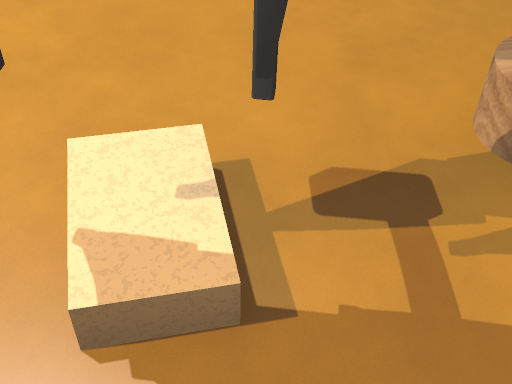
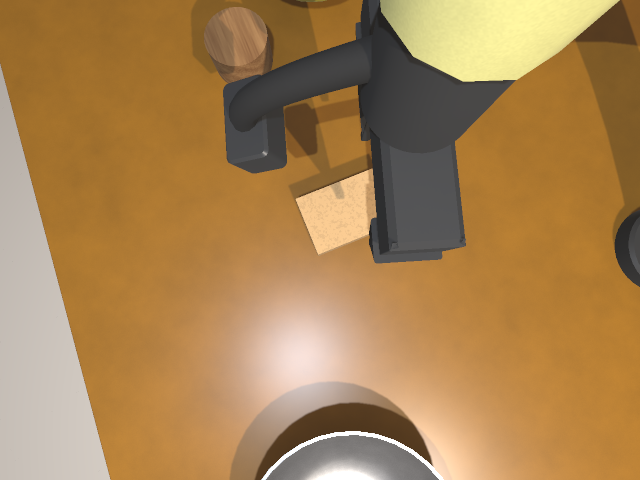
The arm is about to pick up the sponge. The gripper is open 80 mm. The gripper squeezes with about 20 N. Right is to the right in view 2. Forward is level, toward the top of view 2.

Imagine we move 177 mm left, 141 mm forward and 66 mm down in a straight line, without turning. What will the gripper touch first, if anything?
The cylinder
